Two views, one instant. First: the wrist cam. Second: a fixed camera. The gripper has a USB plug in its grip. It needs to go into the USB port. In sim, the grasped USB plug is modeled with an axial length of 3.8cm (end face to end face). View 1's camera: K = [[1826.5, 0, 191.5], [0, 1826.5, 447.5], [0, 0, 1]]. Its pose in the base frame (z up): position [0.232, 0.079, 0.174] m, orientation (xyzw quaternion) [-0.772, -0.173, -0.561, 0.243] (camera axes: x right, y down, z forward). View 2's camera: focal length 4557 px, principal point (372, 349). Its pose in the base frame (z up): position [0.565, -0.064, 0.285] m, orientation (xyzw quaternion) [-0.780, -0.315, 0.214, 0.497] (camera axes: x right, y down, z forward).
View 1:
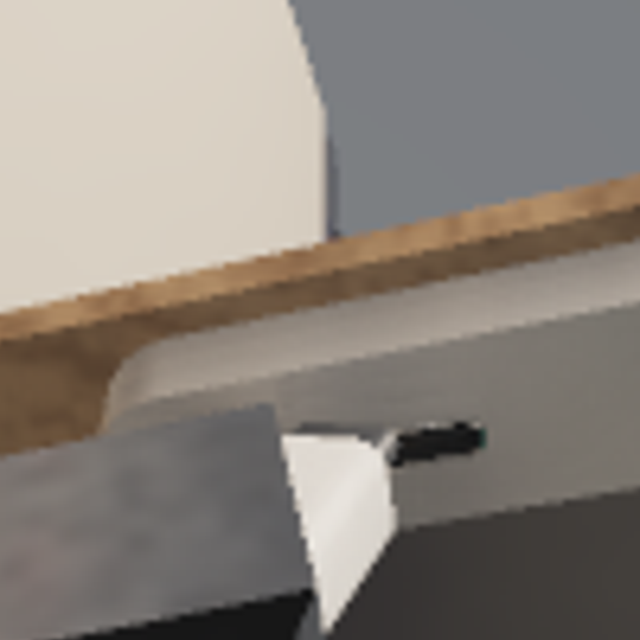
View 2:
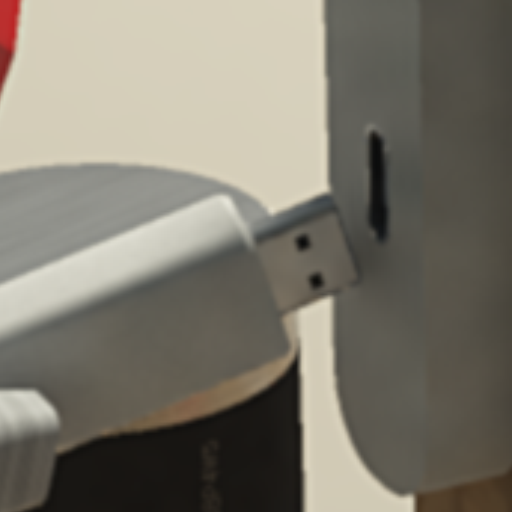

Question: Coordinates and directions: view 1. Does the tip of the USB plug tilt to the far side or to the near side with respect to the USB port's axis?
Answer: far side
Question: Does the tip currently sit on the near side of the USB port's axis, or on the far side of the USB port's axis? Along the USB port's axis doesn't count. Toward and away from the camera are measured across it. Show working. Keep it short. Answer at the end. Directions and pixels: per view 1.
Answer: View 1: tip at (347, 437), USB port at (423, 445)
View 2: tip at (345, 237), USB port at (377, 184)
Let g be the gap along the axis, d the offset away from view 1's camera, and s the offset to the right in view 1
s ≈ -5.6 mm
In view 1 it looks -0.6 mm out along the axis: 0.6 g + 0.8 d + 0.03 s = -0.6
In view 2 it looks 3.2 mm out along the axis: 0.92 g - 0.31 d - 0.25 s = 3.2
Solving: g = 1.4 mm, d = -1.6 mm
Answer: near side
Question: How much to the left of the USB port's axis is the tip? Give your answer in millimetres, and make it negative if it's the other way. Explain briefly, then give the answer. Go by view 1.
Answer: Tip at (347, 437), USB port at (423, 445)
Gap along the axis ≈ 1.4 mm
Pushed straight in, it lands at (347, 426)
Its miss has a component of 76.2 px left
Scale that way ≈ 13.54 px/mm
Offset = 76.2 / 13.54 = 5.6 mm
Answer: 5.6
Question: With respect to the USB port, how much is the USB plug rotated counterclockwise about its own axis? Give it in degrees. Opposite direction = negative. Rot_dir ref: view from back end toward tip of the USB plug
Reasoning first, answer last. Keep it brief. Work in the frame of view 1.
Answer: Across its tip, its midline runs from (296, 434) to (399, 441)
Matched to the USB port, that would run from (297, 439) to (398, 436)
So it's rolled about 5° clockwise
Answer: -5
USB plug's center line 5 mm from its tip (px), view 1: (322, 471)
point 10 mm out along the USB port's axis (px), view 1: (424, 530)
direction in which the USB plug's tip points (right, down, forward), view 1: [0.42, -0.48, 0.77]
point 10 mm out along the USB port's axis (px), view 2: (255, 209)
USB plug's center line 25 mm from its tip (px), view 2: (37, 365)
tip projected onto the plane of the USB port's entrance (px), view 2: (362, 233)
